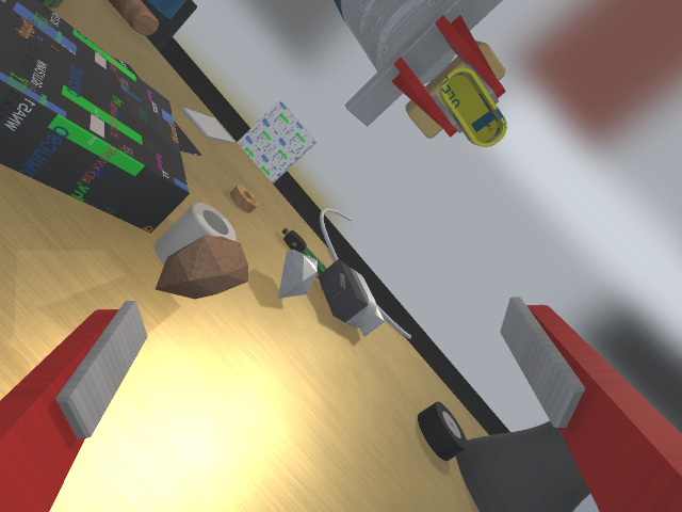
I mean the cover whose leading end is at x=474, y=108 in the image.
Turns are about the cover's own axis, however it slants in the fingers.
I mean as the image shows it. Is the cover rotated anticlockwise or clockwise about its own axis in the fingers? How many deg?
clockwise, 4 deg

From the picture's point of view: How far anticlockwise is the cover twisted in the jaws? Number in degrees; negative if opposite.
-4

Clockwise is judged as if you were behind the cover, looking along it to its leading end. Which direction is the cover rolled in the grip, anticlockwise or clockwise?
anticlockwise
